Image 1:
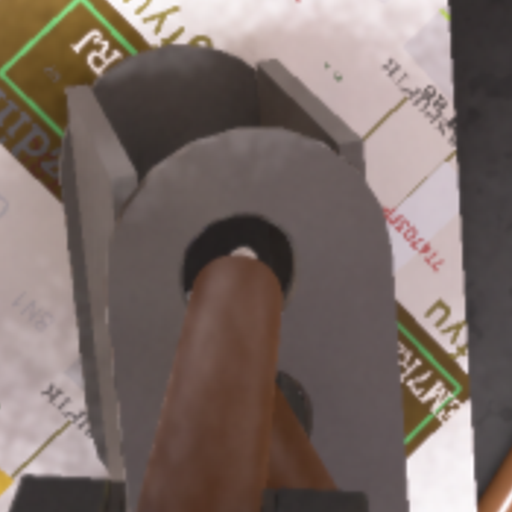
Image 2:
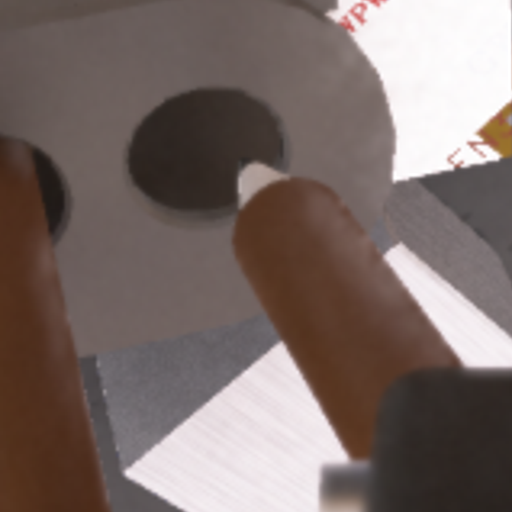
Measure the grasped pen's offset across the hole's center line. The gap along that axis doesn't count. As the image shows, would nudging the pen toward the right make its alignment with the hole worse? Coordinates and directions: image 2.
Yes
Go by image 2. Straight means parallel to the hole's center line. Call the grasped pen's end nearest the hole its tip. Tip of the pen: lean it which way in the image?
Right
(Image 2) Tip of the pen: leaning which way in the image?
Left
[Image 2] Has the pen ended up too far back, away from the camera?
Yes
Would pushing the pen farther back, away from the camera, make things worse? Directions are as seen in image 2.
Yes
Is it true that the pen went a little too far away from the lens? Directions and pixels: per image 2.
Yes
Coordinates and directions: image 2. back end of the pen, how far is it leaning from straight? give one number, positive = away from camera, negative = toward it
-15°
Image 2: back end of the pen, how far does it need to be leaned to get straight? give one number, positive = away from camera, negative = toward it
+15°
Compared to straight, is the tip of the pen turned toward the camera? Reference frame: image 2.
No
